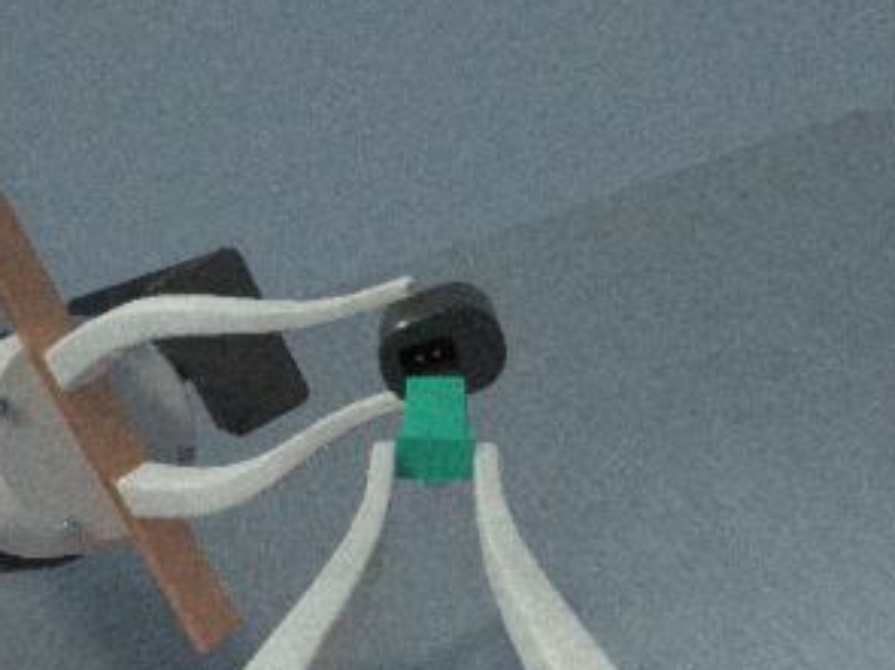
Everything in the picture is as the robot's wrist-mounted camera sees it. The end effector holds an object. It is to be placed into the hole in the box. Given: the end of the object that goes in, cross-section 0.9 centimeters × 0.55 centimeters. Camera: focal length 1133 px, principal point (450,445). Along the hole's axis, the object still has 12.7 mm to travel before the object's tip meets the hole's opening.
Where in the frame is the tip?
(436,393)

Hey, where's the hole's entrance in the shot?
(428,358)

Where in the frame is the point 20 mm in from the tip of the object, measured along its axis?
(435,444)

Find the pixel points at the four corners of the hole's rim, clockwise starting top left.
(395,350), (451,333), (461,367), (406,383)

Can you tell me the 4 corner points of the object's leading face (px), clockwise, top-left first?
(407,376), (465,377), (464,410), (407,410)

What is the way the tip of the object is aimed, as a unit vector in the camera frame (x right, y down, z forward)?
[-0.01, -0.39, 0.92]

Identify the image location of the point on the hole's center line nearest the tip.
(430,384)

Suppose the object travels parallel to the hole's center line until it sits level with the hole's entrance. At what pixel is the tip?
(433,367)

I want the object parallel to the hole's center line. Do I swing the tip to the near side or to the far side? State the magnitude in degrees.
far side, 0.5°

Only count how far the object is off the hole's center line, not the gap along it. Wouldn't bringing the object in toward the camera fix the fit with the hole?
Yes

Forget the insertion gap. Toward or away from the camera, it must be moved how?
Toward the camera

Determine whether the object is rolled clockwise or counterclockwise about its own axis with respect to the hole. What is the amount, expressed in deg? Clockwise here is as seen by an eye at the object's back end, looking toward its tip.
clockwise, 17.4°

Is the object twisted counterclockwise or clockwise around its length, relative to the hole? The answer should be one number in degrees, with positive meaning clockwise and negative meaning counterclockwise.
17.4
